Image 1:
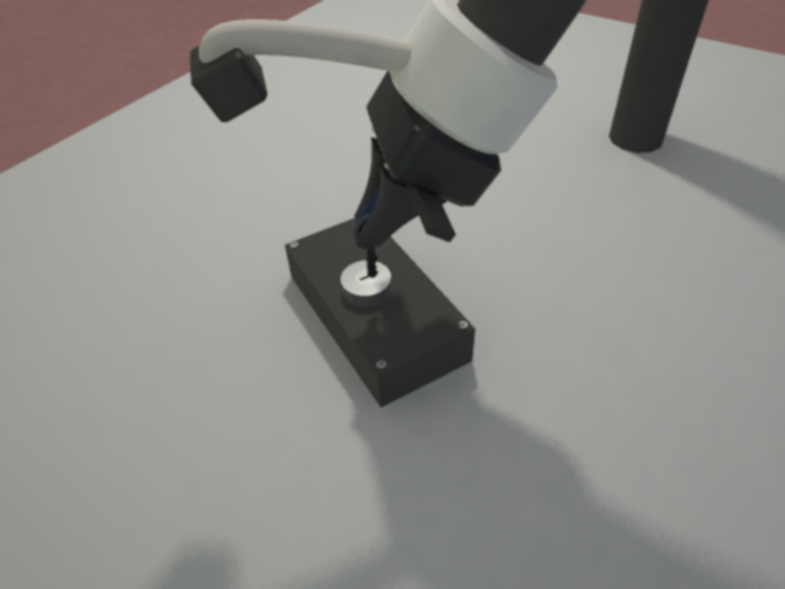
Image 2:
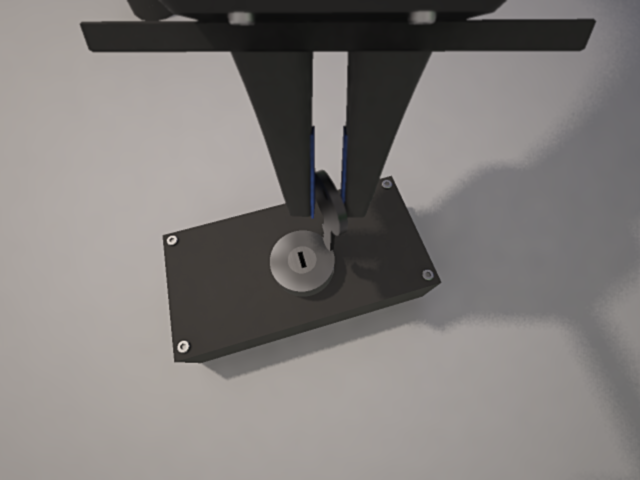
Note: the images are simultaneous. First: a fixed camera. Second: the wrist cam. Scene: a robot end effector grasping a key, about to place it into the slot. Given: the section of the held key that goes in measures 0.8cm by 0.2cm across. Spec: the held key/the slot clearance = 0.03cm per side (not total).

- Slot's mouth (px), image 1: (365, 277)
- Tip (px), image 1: (373, 277)
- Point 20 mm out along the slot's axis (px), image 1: (363, 253)
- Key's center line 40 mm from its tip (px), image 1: (369, 226)
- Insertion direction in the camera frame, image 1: [0.03, 0.70, 0.71]
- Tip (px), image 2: (327, 245)
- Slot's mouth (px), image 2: (302, 259)
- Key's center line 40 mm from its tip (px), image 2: (329, 198)
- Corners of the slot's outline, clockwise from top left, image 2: (297, 252), (302, 251), (307, 267), (301, 268)
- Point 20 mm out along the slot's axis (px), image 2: (298, 243)
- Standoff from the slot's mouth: 11.0 mm
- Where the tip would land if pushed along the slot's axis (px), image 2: (327, 254)
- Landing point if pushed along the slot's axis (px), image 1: (374, 290)

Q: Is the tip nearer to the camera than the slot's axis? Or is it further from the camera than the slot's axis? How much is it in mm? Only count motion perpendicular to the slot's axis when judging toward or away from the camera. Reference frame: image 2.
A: Further, 1.8 mm

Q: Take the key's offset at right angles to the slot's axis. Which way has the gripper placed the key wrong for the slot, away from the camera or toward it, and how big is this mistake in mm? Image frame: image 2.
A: Away from the camera, 1.8 mm.

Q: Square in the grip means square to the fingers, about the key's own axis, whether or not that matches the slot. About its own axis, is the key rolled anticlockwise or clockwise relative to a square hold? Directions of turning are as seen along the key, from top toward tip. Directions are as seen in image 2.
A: Anticlockwise

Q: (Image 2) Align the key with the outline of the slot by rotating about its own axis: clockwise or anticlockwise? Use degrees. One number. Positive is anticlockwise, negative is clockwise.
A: -9

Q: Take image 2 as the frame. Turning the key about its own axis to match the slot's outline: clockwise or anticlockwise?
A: Clockwise
